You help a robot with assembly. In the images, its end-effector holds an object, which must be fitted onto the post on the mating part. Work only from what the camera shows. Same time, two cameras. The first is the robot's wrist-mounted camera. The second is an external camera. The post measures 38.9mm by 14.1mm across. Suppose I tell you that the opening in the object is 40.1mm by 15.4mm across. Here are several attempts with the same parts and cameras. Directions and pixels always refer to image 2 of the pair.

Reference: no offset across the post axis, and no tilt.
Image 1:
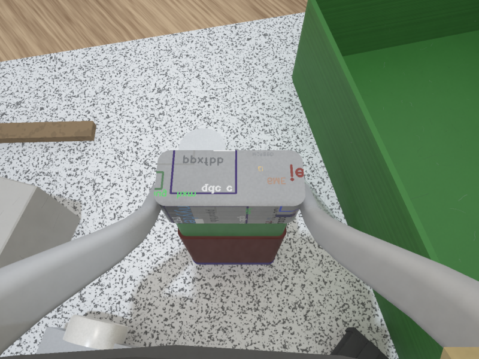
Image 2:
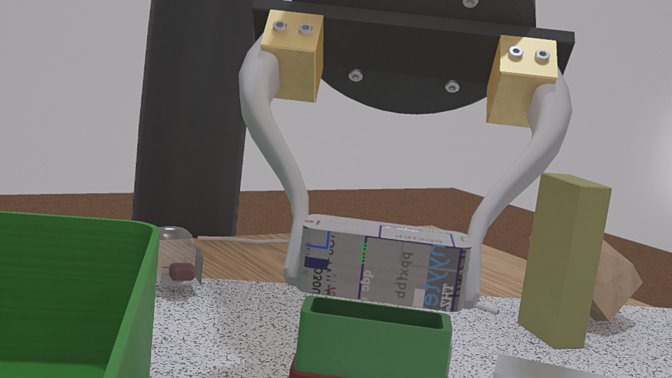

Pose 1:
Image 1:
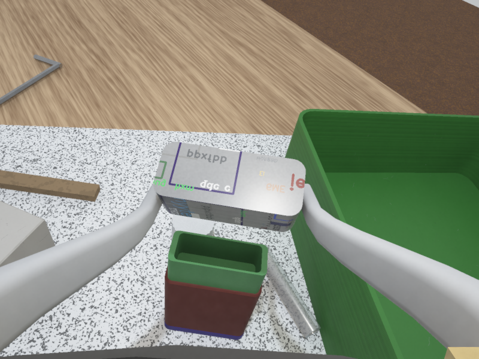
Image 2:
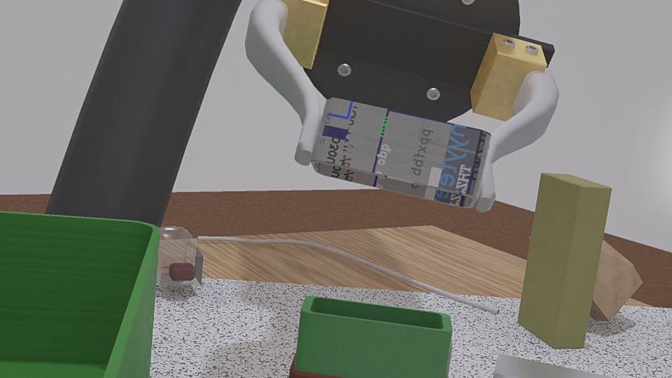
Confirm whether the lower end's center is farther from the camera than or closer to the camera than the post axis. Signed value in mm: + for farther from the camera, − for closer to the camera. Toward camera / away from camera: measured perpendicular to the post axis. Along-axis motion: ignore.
0.1
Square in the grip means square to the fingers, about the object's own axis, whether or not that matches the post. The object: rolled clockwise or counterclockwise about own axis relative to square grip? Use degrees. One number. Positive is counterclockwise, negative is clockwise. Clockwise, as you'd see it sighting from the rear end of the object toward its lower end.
-9.6
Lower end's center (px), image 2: (392, 185)
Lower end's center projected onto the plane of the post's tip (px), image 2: (376, 312)

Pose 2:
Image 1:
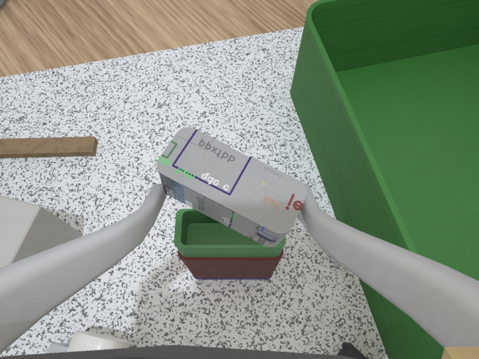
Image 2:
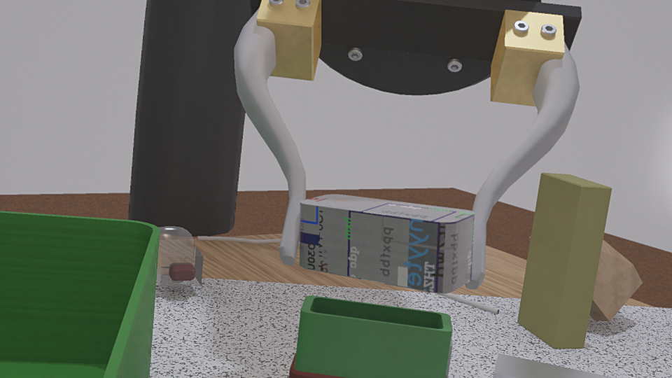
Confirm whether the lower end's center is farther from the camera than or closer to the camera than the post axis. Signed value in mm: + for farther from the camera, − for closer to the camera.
-6.4
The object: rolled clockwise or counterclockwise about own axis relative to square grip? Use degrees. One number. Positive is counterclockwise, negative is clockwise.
-27.0
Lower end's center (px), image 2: (383, 272)
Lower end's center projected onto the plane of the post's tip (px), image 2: (377, 321)

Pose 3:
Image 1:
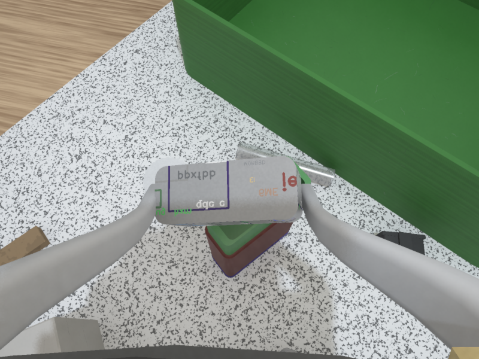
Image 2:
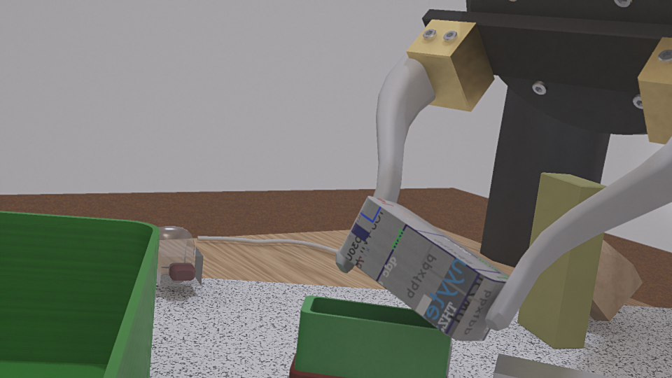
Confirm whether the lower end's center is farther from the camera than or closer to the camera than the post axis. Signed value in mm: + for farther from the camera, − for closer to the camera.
-2.7
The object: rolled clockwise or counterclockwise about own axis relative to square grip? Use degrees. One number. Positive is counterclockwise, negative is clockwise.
1.6
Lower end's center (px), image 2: (409, 294)
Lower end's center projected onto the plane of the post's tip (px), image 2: (405, 320)

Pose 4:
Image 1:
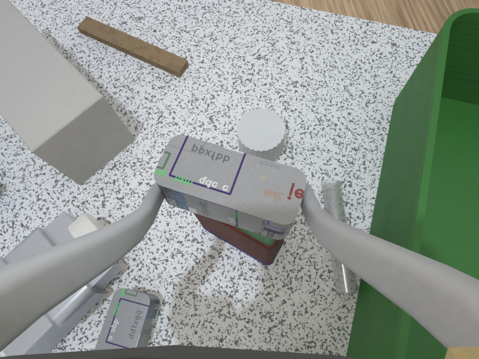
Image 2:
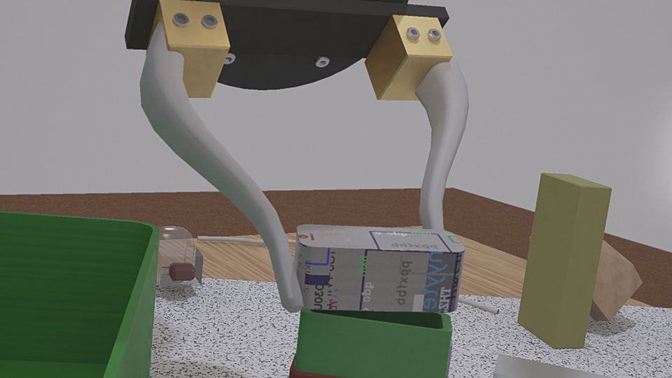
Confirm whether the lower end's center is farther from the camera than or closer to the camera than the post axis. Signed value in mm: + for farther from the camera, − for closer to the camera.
2.4
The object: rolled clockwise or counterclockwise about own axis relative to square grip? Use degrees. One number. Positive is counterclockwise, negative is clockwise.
-18.7
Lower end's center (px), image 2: (373, 297)
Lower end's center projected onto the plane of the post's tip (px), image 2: (372, 309)

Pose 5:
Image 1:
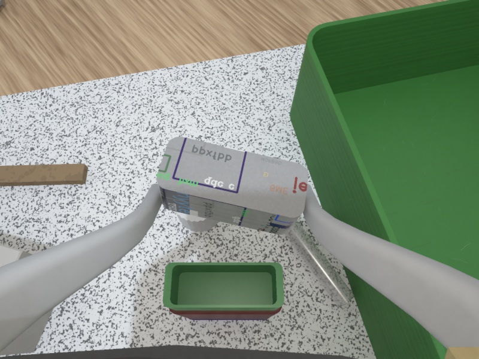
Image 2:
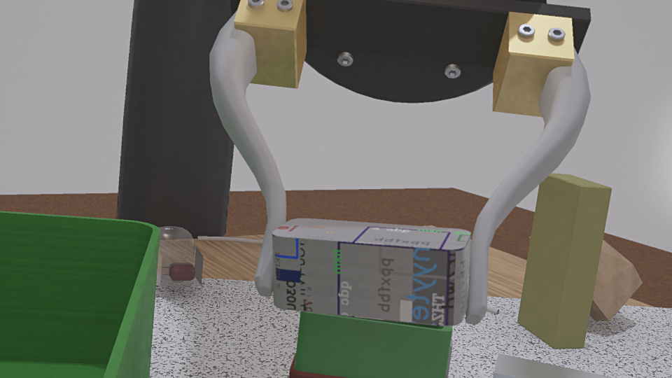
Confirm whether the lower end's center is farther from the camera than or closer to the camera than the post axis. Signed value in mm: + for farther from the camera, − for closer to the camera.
-26.1
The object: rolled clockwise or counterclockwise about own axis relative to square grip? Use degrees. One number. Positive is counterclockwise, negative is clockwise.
-11.2
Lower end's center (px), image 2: (370, 304)
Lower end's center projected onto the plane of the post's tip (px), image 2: (365, 349)
